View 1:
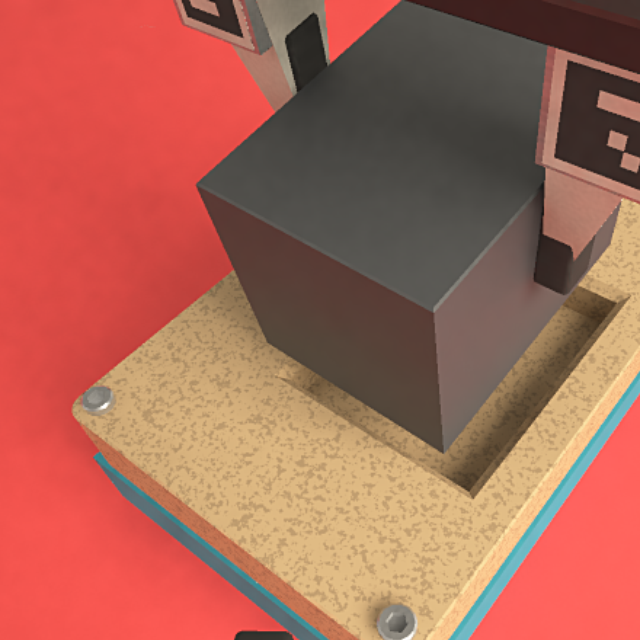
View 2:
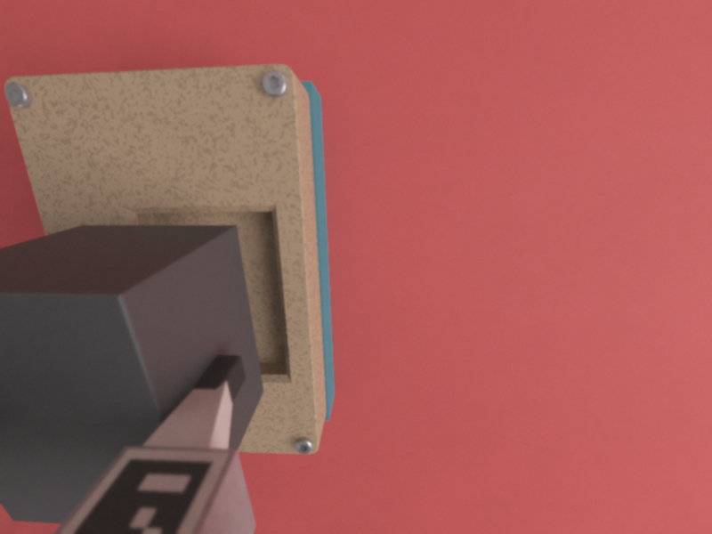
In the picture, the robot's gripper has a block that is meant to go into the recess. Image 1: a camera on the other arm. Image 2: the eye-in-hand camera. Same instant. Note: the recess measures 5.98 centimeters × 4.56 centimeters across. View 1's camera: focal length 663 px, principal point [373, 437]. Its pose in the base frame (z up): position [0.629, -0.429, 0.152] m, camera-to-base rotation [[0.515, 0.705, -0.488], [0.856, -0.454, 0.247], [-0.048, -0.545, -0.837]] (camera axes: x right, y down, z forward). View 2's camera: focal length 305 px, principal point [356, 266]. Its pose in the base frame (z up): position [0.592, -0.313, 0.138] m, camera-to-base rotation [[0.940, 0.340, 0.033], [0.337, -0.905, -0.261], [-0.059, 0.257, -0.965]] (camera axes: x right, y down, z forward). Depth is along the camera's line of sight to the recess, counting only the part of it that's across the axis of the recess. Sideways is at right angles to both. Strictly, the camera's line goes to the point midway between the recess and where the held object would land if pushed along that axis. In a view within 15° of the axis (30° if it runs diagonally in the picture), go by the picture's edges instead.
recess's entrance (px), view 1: [458, 334]
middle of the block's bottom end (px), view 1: [439, 294]
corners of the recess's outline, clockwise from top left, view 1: [287, 373], [449, 219], [619, 296], [469, 486]
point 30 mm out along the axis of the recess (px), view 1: [467, 220]
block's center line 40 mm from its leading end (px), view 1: [429, 125]
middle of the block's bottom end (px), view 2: [183, 316]
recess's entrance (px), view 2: [213, 300]
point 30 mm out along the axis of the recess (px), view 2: [151, 344]
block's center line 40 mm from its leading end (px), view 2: [62, 425]
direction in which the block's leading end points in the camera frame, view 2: [0.06, -0.38, 0.92]
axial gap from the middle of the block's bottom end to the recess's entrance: 10.1 mm
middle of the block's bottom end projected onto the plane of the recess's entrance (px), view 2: [200, 304]
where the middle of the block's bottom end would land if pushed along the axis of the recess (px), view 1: [437, 328]
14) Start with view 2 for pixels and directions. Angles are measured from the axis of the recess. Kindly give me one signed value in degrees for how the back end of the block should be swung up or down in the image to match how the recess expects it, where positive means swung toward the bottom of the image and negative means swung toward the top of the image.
-6°
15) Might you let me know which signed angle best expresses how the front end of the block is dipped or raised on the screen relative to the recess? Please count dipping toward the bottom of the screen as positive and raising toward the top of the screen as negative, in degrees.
-6°
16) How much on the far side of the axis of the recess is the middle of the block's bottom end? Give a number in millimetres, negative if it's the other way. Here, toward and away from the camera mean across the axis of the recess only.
+4.5
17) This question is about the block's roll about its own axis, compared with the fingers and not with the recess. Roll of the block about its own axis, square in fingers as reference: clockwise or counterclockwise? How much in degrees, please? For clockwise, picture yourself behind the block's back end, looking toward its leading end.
clockwise, 1°
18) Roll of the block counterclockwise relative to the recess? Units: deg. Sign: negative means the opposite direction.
-1
